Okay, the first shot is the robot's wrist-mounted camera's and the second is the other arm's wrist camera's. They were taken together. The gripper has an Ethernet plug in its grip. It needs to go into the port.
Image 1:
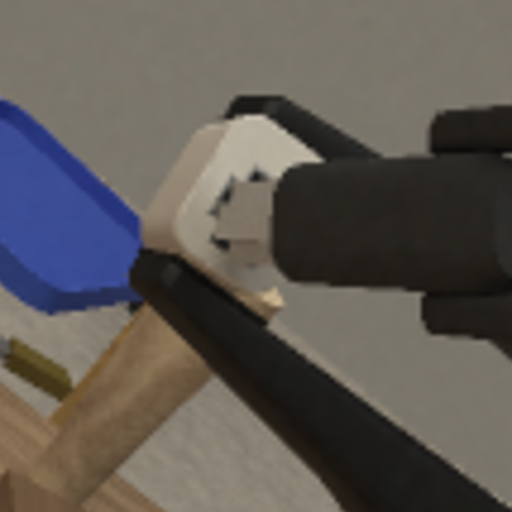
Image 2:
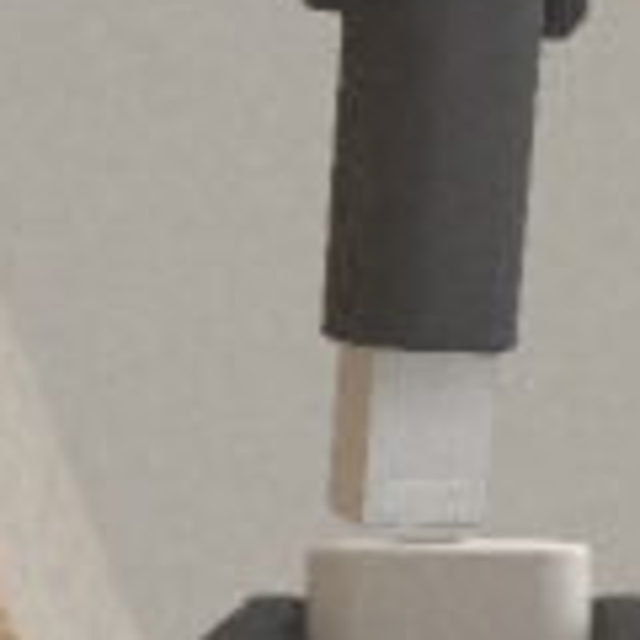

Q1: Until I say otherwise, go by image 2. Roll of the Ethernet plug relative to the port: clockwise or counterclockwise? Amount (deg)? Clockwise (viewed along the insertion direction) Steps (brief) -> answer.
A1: Across its tip, its midline runs from (344, 520) to (463, 518)
Matched to the port, that would run from (337, 514) to (472, 524)
So it's rolled about 30° counterclockwise
Final answer: Counterclockwise, 30 degrees

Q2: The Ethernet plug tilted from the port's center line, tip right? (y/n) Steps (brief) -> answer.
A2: Tip at (404, 519)
30 mm back along its center line: (431, 165)
If it were straight, that would be at (405, 170)
The difference has a component of 26.4 px right
At about 11.82 px/mm, that's 26.4 / 11.82 = 2.2 mm
Its back end leans asin(2.2 / 30) = 4° that way, so its tip points left
Final answer: No

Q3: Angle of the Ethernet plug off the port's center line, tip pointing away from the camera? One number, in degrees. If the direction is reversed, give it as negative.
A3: 10

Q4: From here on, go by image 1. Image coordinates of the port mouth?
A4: (254, 218)

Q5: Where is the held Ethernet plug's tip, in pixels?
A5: (248, 224)

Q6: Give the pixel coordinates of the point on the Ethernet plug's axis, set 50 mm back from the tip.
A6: (490, 223)

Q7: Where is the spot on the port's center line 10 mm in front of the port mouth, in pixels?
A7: (282, 215)

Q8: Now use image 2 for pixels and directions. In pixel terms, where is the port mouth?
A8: (425, 544)

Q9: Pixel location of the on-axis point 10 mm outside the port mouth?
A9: (425, 426)

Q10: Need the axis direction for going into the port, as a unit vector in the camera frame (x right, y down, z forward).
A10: [0.00, 1.00, -0.02]

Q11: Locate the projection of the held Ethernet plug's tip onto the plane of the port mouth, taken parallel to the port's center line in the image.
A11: (404, 544)

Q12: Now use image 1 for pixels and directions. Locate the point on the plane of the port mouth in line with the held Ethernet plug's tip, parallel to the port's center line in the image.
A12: (242, 224)

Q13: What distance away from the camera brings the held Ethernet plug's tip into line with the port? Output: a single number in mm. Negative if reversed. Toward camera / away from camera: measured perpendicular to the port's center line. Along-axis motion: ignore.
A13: 1.9

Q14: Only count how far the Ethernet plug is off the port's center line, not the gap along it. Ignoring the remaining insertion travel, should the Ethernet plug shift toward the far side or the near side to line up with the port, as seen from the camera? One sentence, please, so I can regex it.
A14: It should shift toward the far side.
